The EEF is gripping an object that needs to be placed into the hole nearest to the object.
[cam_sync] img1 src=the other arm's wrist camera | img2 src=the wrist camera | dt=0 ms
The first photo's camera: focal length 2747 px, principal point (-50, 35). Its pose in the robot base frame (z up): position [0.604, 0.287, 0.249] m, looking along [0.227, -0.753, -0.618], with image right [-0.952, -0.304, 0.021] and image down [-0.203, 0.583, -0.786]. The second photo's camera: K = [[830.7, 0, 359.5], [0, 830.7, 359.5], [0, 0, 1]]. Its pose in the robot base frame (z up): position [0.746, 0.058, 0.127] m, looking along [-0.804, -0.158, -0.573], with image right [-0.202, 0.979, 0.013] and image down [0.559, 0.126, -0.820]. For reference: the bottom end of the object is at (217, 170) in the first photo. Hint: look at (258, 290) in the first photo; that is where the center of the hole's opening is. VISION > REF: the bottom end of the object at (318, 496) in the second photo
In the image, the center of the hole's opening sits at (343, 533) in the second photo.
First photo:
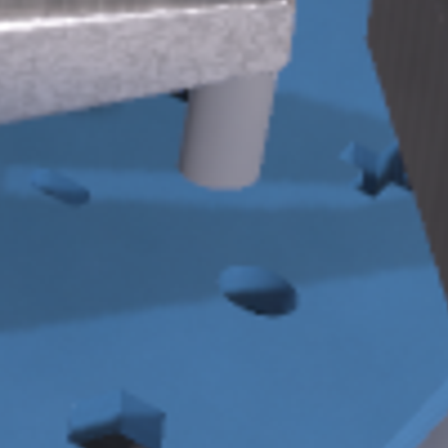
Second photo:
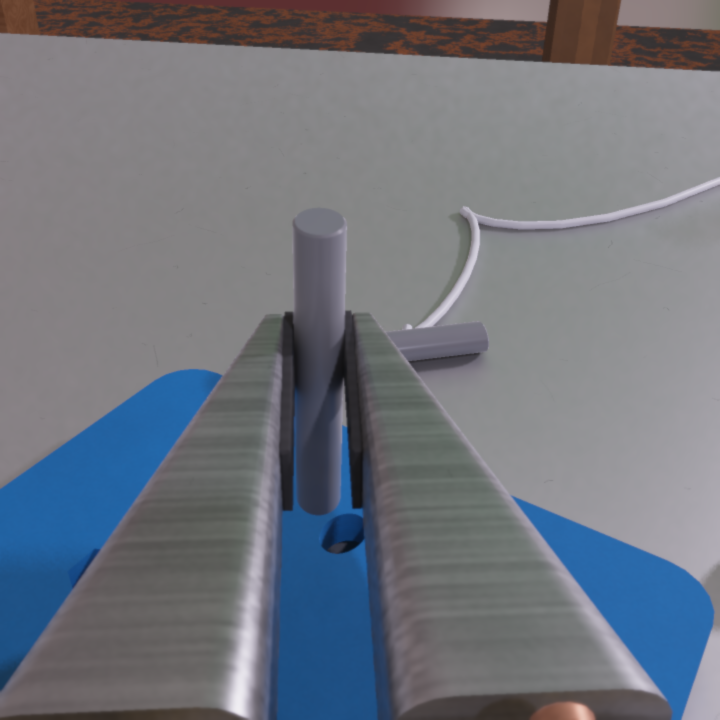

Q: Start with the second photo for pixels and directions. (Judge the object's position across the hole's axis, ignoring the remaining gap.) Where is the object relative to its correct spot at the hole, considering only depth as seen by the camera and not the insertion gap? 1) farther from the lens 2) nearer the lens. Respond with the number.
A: 2
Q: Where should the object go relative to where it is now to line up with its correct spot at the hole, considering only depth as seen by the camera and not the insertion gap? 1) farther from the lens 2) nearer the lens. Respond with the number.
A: 1
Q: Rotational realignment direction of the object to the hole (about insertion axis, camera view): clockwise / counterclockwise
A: clockwise
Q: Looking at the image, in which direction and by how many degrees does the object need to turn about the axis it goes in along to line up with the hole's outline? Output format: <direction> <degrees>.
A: clockwise 35
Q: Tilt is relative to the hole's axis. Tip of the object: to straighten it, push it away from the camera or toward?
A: Away
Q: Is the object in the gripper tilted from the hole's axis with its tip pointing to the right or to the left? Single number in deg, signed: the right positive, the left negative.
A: -1
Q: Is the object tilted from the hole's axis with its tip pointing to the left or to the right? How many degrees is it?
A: 1 degree left
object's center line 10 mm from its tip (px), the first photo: (228, 110)
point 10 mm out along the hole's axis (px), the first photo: (265, 232)
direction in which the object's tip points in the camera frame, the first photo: [-0.06, 0.77, 0.63]
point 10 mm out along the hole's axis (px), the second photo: (343, 494)
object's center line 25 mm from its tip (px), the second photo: (318, 373)
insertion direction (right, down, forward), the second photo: [-0.01, 0.82, 0.57]
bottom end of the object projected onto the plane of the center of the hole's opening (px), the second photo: (319, 559)
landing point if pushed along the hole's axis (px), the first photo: (207, 263)
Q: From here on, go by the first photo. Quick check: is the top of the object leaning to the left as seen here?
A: No.
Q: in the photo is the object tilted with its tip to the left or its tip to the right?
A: left
